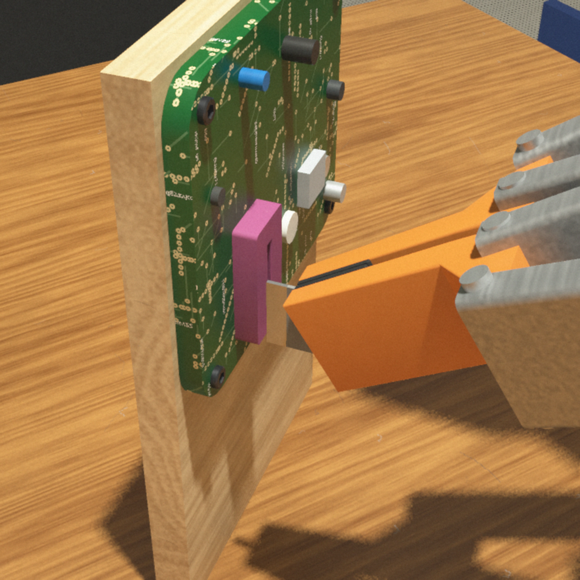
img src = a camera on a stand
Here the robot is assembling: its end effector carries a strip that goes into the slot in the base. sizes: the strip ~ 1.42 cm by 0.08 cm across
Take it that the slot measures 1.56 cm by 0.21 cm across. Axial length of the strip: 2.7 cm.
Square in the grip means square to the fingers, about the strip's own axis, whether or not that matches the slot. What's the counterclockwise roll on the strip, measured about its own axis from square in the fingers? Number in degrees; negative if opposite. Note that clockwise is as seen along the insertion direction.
0
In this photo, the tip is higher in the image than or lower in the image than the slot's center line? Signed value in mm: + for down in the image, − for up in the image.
7
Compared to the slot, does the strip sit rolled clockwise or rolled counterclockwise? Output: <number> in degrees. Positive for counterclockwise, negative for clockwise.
0
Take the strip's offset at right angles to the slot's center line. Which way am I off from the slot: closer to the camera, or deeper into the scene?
Closer to the camera.
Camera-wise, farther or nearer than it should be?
Nearer
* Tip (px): (267, 311)
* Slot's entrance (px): (269, 275)
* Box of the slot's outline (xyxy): [267, 240, 271, 309]
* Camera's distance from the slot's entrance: 20.2 cm
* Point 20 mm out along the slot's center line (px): (367, 298)
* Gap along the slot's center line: 4 mm
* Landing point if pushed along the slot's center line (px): (248, 307)
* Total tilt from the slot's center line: 0 degrees
